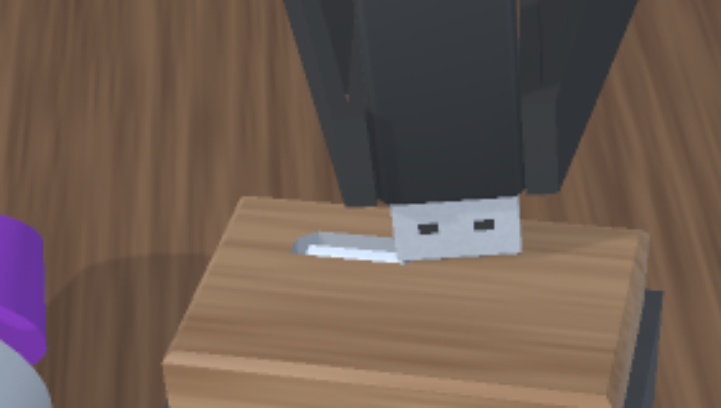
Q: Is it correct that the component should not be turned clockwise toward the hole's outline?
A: No
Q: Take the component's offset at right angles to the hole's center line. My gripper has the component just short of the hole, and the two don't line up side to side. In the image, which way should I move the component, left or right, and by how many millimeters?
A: Left, 11.9 mm
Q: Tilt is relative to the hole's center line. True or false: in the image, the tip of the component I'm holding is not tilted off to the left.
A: True
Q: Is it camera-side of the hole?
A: Yes.
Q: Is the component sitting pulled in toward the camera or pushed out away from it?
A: Pulled in toward the camera, 1.8 mm.
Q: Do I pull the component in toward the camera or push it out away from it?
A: Push it out away from the camera, 1.8 mm.
